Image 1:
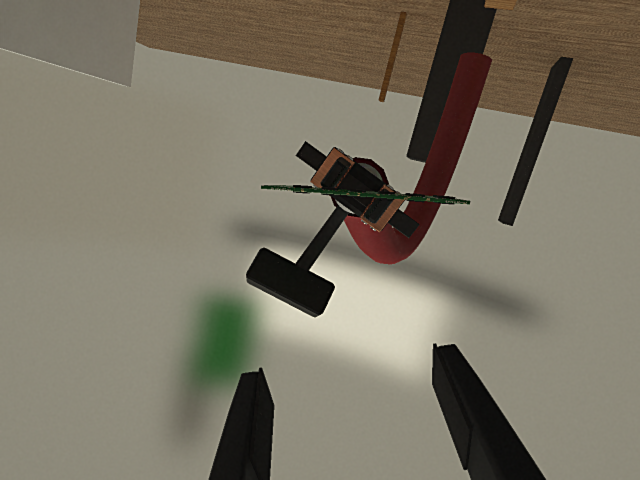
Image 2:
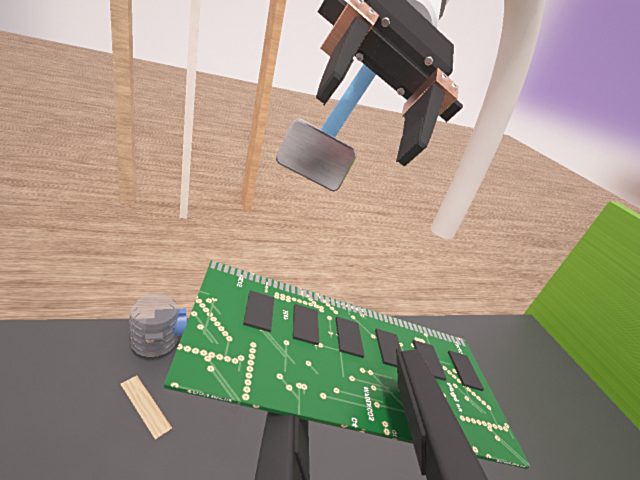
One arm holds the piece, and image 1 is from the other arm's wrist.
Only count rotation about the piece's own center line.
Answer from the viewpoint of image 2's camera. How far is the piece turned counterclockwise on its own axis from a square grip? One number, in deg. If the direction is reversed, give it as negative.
-31.5
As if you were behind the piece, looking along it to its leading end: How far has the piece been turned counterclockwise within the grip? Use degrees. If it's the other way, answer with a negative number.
-31.5
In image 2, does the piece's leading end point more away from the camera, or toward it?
away
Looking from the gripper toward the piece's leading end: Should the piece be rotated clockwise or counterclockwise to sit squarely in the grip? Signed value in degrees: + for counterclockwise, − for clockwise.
31.5
